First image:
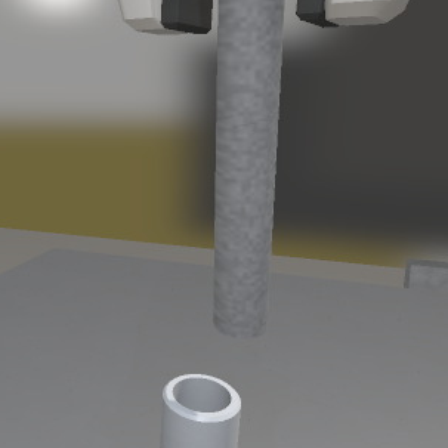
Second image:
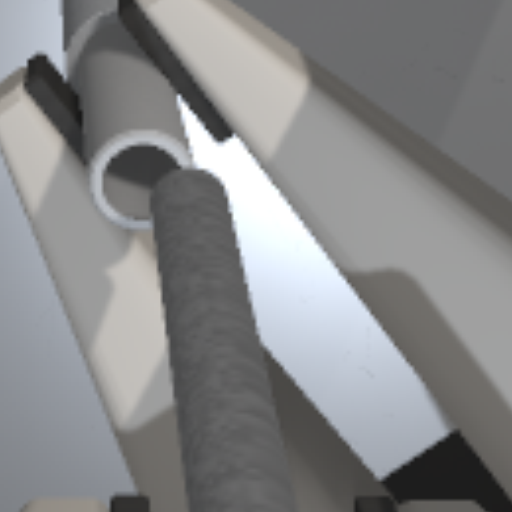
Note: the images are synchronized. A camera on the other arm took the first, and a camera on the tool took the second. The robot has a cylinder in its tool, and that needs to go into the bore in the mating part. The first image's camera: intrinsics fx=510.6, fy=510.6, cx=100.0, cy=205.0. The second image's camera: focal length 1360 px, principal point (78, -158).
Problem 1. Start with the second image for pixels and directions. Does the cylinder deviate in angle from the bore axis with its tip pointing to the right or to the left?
right

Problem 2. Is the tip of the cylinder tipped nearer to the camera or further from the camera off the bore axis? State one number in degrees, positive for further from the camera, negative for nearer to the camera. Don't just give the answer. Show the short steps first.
Tip at (188, 201)
30 mm back along its center line: (235, 470)
If it were straight, that would be at (241, 428)
The difference has a component of 42.1 px further from the camera
At about 14.01 px/mm, that's 42.1 / 14.01 = 3.0 mm
Its rear end leans asin(3.0 / 30) = 6° that way, so its tip points nearer to the camera
So: -6

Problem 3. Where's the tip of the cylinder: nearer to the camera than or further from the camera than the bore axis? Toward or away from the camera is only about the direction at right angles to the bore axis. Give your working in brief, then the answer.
The second image: tip at (188, 201), bore at (142, 182)
The first image: tip at (239, 323), bore at (201, 394)
Let g be the gap along the axis, d the offset away from the second image's camera, and s the offset to the right in the second image
s ≈ 3.6 mm
In the second image it looks 2.2 mm out along the axis: 0.45 g + 0.89 d - 0.03 s = 2.2
In the first image it looks 9.0 mm out along the axis: 0.83 g - 0.54 d - 0.13 s = 9.0
Solving: g = 9.9 mm, d = -2.4 mm
So: nearer
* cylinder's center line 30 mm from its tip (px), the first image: (248, 81)
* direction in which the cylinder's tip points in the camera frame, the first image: [0.06, 0.94, 0.32]
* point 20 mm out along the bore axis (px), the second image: (162, 301)
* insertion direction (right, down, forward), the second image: [-0.03, -0.21, 0.98]
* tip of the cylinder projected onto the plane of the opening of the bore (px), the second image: (176, 150)
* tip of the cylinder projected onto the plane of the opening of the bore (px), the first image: (233, 392)
